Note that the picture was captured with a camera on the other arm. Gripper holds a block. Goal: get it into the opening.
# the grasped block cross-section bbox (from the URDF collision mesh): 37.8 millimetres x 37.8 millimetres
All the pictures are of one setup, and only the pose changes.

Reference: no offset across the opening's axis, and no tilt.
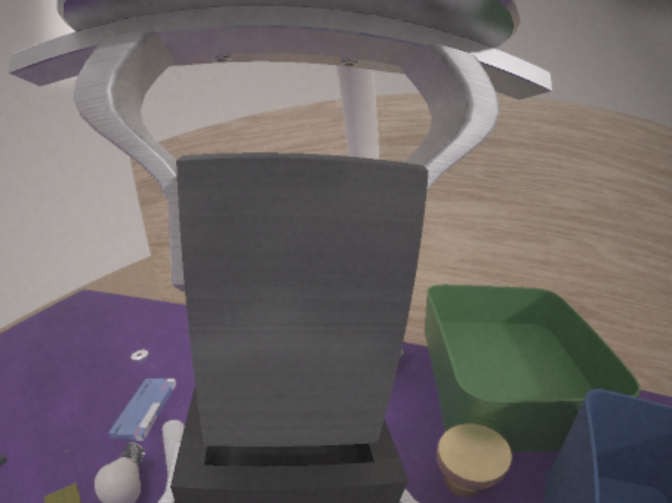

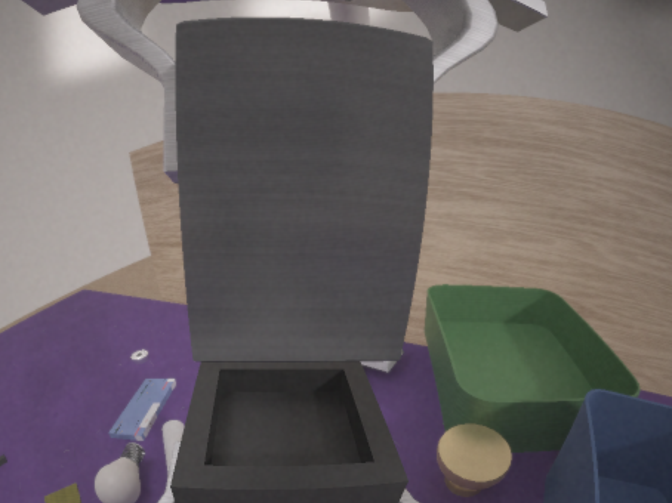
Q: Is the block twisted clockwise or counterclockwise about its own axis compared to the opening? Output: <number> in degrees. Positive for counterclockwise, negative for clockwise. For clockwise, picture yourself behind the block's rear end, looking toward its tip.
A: 0
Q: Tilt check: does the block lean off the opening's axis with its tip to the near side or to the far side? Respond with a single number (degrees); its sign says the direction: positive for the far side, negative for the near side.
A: 0
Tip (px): (291, 318)
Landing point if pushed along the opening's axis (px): (286, 410)

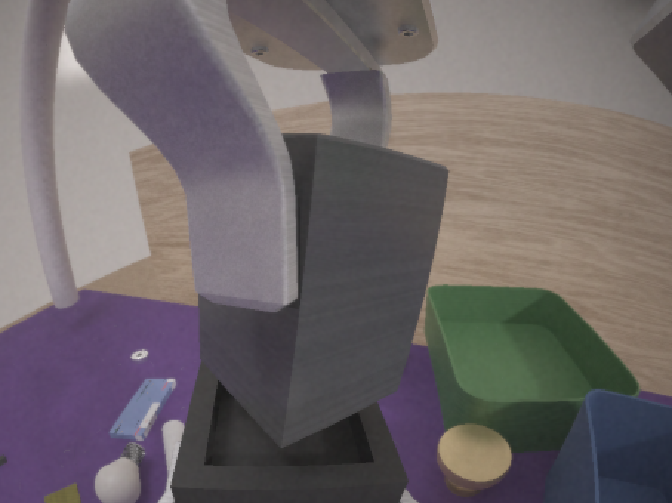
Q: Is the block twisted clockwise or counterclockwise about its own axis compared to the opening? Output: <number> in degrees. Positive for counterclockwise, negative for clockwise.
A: 33
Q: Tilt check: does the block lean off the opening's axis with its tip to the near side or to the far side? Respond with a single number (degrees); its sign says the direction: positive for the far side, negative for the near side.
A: -1
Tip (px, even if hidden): (297, 377)
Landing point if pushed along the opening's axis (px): (295, 401)

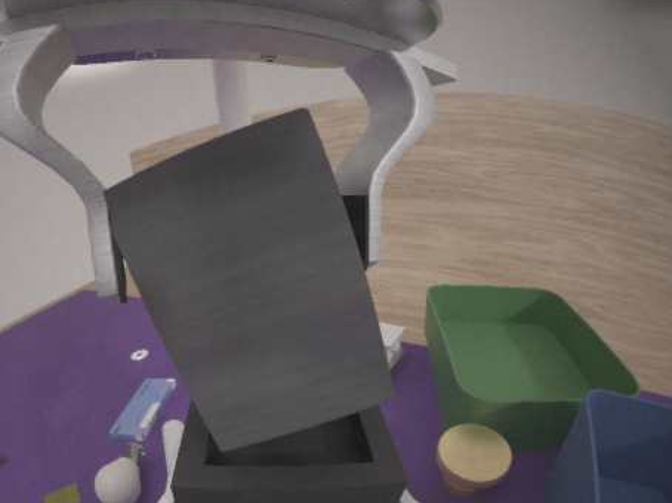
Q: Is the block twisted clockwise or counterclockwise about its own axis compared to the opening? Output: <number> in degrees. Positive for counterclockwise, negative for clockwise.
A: 1
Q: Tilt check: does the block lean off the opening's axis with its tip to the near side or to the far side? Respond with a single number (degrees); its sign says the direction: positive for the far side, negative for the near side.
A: -5
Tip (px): (300, 385)
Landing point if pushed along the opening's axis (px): (297, 411)

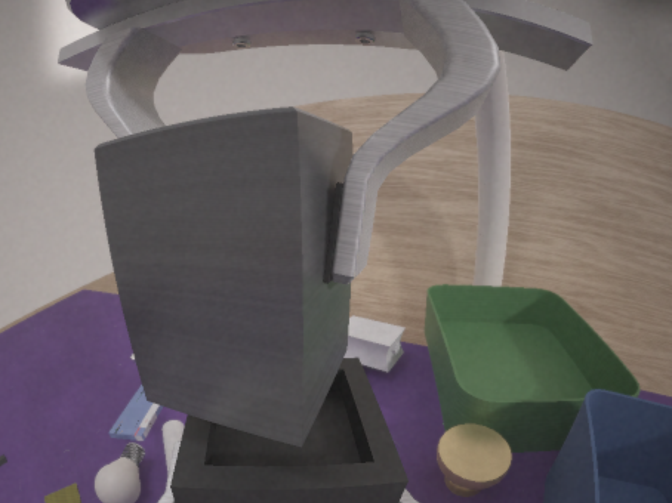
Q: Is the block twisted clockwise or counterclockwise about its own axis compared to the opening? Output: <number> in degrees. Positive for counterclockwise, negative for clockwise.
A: -25
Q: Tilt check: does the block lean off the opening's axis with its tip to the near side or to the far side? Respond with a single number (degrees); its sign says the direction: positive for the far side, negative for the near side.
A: 0
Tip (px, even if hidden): (254, 376)
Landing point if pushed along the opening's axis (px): (254, 410)

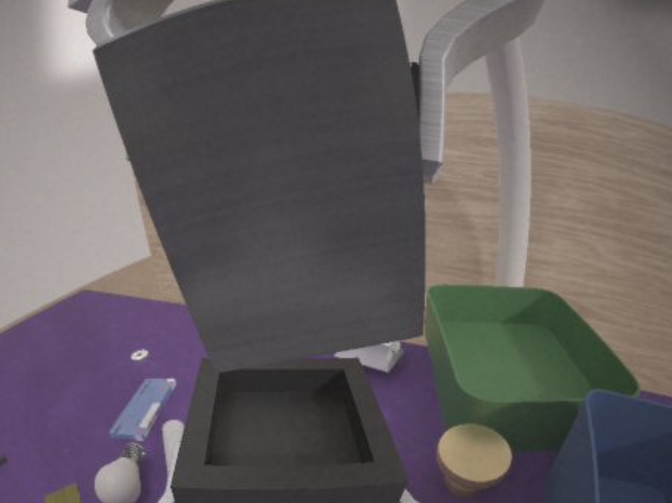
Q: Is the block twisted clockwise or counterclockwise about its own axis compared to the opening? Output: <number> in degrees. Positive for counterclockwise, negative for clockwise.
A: -2
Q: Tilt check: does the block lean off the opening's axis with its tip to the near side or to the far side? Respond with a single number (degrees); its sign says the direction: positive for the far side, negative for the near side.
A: 11
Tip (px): (309, 300)
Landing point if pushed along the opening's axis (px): (300, 411)
